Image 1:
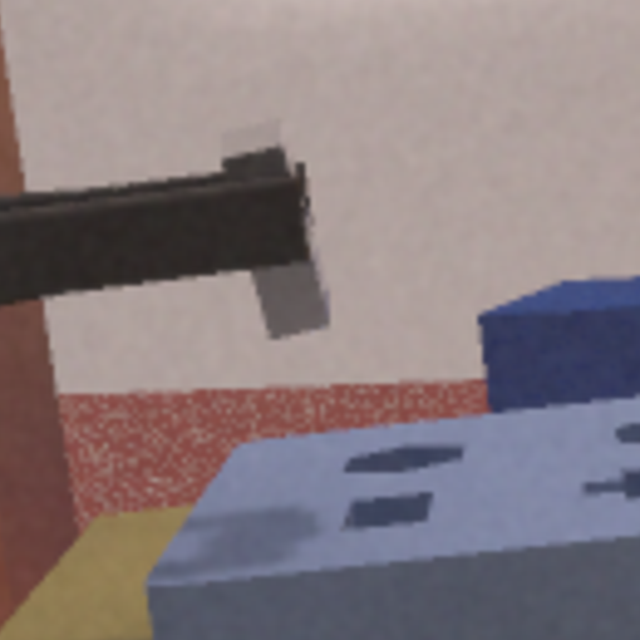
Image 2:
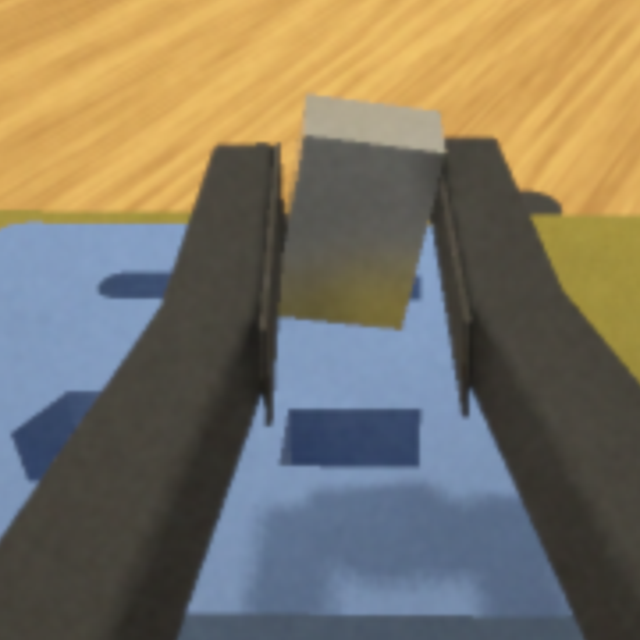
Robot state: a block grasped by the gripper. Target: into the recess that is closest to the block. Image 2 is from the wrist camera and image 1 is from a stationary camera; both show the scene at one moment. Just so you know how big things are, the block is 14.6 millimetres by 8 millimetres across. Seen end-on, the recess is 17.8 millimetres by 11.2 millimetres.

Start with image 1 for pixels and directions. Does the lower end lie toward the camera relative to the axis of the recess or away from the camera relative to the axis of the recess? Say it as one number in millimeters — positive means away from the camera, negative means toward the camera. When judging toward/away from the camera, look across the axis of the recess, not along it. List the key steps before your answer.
Image 1: lower end at (300, 316), recess at (388, 510)
Image 2: lower end at (337, 300), recess at (352, 436)
Let g be the gap along the axis, d the offset away from image 1's camera, and s the offset to the right in image 1
s ≈ -8.1 mm
In image 1 it looks 26.6 mm out along the axis: 0.98 g + 0.21 d = 26.6
In image 2 it looks -1.3 mm across the axis (right is positive): -1.0 d - 0.04 s = -1.3
Solving: g = 26.8 mm, d = 1.6 mm
Answer: 1.6
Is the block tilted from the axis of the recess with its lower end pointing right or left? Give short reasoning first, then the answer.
Lower end at (300, 316)
20 mm back along its center line: (260, 170)
If it were straight, that would be at (279, 163)
The difference has a component of 19.1 px left
At about 7.84 px/mm, that's 19.1 / 7.84 = 2.4 mm
Its top leans asin(2.4 / 20) = 7° that way, so its lower end points right
Answer: Right
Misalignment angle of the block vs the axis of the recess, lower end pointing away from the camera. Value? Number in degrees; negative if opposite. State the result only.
10
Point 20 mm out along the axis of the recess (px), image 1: (368, 361)
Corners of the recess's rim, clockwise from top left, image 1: (352, 500), (433, 491), (426, 521), (340, 531)
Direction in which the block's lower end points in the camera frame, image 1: [0.23, 0.91, 0.35]
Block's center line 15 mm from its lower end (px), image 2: (359, 194)
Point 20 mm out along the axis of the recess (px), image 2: (348, 308)
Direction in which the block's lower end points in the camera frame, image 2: [-0.19, 0.84, 0.50]
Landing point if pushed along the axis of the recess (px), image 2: (342, 481)
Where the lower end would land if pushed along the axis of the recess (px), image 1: (327, 516)
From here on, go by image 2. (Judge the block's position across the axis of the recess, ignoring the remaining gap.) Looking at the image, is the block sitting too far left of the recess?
Yes
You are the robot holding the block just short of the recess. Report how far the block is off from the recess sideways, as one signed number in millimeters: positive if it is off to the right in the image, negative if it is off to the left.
-1.3 mm
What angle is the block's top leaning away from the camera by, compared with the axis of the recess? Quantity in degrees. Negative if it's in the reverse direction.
-7
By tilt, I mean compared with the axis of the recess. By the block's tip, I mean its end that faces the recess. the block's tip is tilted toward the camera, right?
no
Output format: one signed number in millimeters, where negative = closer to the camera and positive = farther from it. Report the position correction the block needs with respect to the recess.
8.1
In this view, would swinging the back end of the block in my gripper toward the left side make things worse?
No
